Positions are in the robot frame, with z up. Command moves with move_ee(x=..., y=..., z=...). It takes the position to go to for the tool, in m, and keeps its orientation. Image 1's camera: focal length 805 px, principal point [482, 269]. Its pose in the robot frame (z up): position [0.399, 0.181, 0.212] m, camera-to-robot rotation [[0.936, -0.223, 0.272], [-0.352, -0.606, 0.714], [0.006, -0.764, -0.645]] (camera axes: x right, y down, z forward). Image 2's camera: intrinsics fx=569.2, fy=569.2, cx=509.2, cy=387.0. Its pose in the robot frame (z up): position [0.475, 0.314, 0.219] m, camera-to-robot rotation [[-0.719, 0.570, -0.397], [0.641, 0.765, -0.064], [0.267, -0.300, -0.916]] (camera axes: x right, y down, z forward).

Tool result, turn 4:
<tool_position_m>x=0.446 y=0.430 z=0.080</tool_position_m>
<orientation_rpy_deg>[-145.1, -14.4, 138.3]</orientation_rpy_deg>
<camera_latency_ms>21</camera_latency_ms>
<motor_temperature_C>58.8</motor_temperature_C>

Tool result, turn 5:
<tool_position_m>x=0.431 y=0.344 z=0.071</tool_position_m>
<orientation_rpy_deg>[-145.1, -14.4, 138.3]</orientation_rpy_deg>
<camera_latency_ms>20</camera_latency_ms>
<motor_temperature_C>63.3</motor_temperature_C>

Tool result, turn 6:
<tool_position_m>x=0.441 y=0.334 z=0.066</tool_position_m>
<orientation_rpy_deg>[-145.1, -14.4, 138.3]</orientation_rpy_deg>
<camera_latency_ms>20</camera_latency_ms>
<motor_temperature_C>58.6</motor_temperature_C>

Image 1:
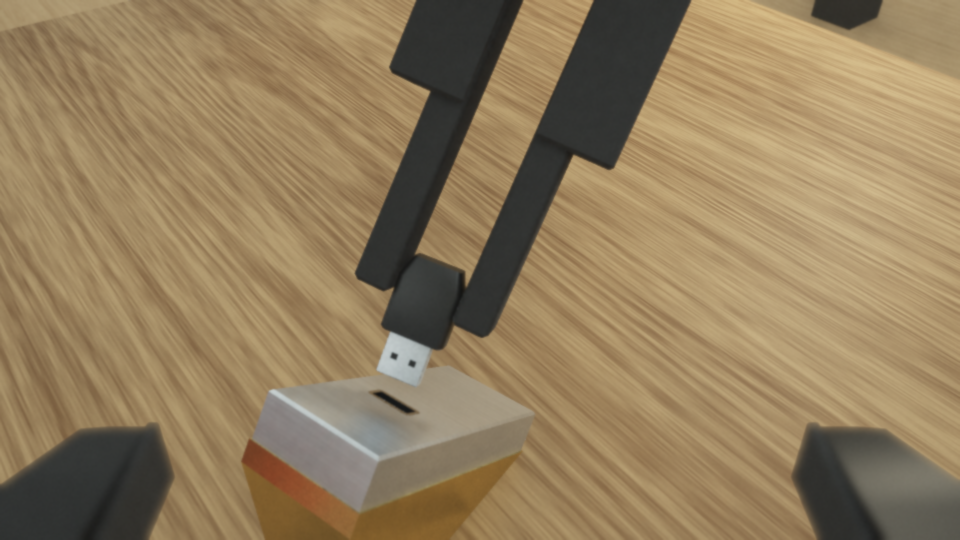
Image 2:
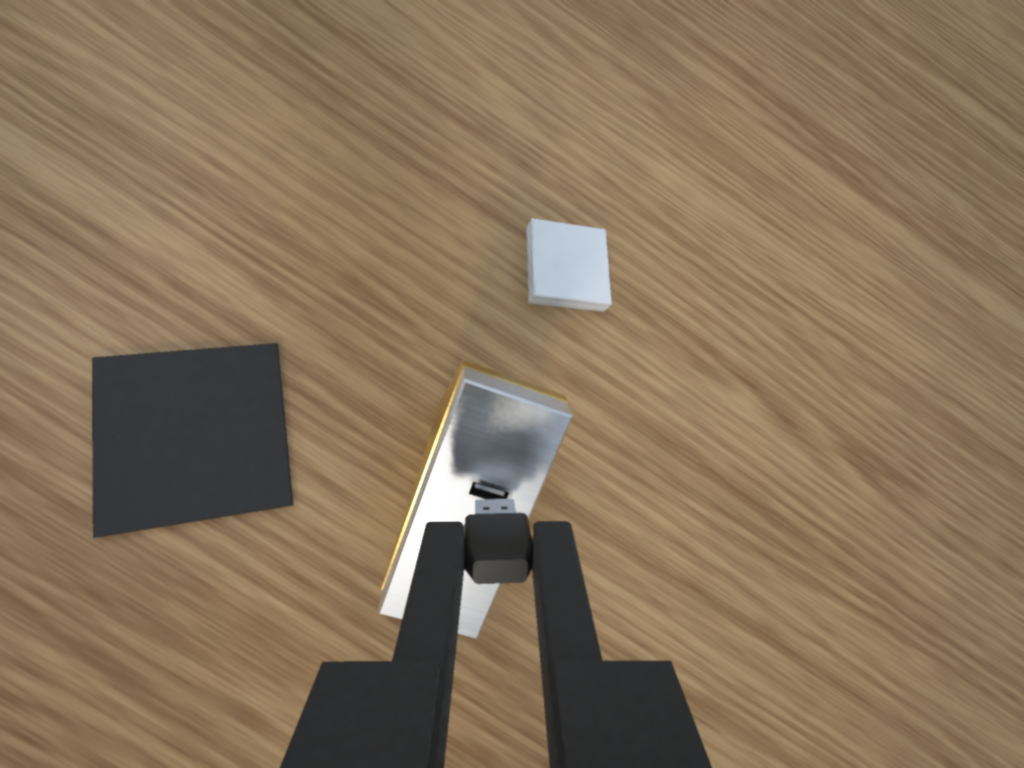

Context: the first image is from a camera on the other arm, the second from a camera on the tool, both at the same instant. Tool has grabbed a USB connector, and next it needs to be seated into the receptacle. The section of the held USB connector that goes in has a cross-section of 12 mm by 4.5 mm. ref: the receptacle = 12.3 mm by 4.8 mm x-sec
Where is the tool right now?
x=0.441 y=0.334 z=0.066
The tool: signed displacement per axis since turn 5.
x=0.010 y=-0.010 z=-0.005
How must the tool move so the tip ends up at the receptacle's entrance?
move_ee(x=0.438, y=0.330, z=0.061)
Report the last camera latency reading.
20 ms
